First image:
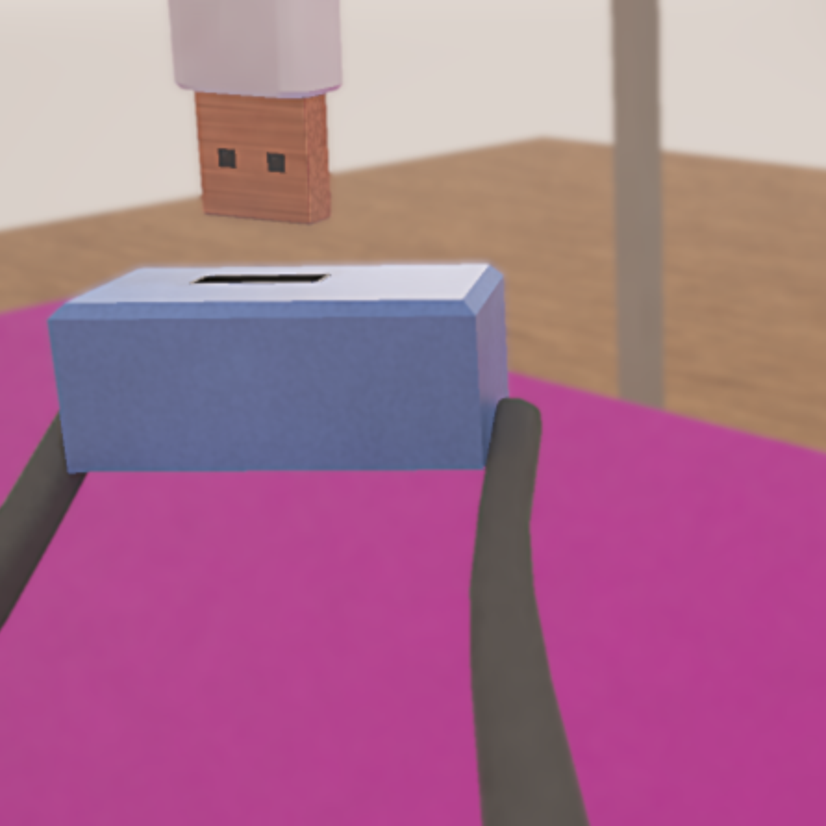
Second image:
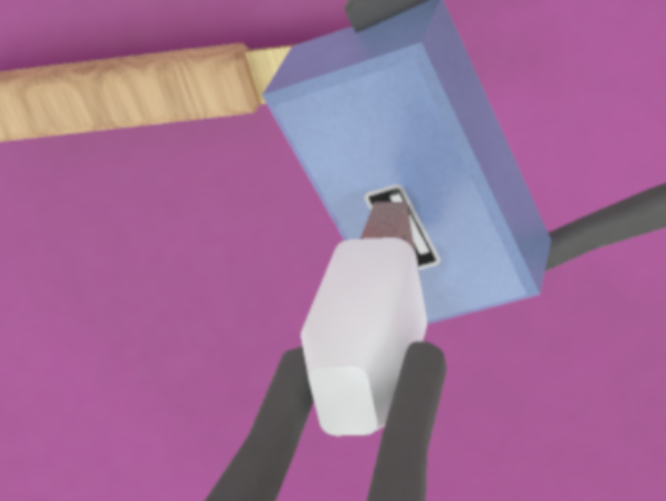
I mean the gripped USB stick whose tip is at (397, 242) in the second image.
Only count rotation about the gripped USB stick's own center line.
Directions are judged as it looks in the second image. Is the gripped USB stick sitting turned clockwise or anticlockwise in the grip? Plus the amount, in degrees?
0°
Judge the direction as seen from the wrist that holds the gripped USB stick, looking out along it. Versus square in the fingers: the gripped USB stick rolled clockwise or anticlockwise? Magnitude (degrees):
0°
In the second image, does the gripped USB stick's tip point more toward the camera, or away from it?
Away
